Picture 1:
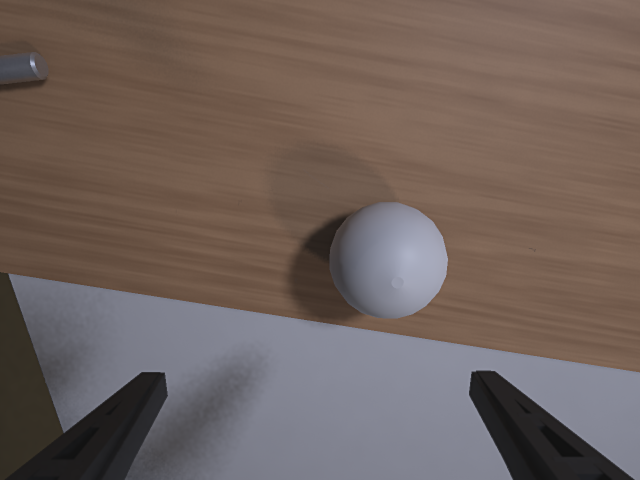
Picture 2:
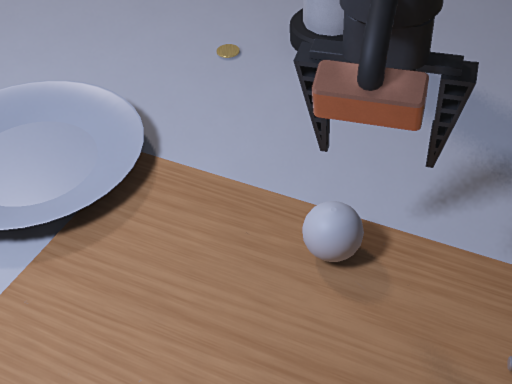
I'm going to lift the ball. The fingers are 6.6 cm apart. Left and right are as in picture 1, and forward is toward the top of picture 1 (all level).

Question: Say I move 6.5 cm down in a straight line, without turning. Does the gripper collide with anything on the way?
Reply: Yes
